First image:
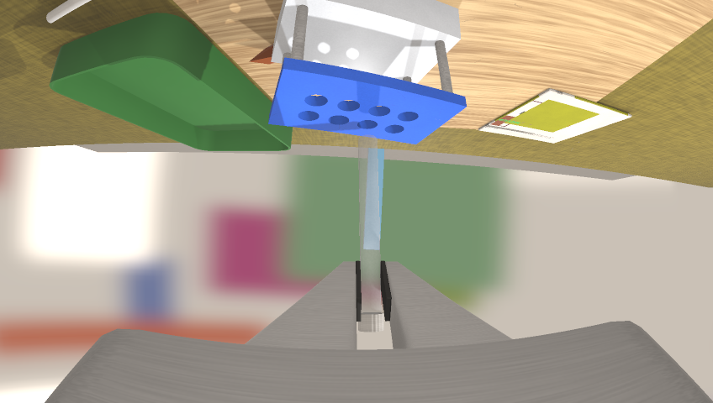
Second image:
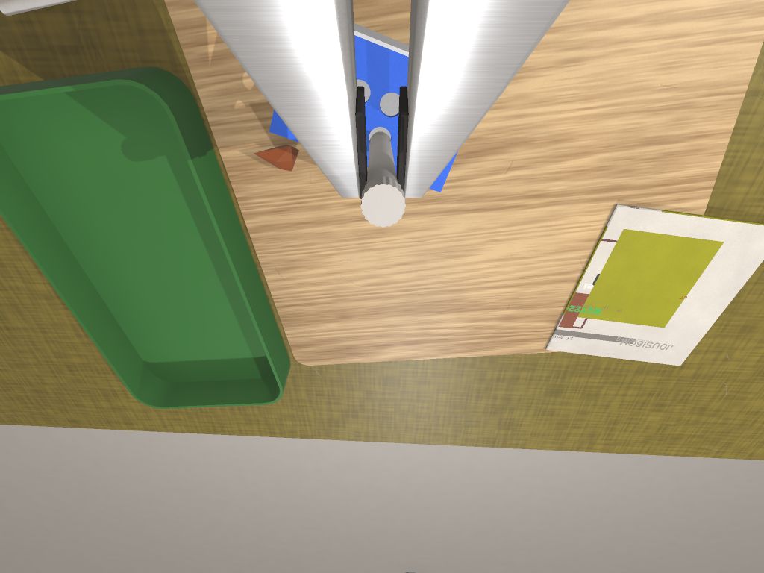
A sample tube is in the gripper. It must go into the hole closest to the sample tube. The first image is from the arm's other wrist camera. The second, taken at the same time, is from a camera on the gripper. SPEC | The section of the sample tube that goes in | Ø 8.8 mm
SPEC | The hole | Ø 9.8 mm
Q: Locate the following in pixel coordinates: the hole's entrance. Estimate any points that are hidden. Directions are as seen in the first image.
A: (367, 124)

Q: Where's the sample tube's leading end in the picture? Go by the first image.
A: (367, 138)

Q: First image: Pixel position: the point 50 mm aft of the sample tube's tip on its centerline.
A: (369, 244)

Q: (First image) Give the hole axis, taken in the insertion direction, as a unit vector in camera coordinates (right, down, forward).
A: [-0.01, -0.97, 0.24]

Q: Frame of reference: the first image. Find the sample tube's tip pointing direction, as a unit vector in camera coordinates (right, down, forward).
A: [-0.01, -0.97, 0.24]

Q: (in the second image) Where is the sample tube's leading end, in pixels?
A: (380, 142)

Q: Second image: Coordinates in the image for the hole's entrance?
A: (380, 138)

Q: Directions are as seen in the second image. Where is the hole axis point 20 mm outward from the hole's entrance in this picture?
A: (380, 147)

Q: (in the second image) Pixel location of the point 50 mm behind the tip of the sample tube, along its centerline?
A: (381, 170)

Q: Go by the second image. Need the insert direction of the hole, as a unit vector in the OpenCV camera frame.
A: [-0.01, -0.47, 0.88]

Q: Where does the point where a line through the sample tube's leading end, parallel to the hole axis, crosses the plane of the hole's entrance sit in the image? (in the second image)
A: (380, 139)

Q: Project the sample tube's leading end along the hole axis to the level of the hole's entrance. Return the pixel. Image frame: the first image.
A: (367, 124)

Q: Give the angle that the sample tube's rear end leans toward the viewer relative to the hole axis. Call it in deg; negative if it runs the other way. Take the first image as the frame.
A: 0

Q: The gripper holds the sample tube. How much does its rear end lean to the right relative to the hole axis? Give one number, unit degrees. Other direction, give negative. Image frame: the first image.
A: 0

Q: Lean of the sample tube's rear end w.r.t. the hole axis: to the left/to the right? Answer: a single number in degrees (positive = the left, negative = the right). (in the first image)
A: 0
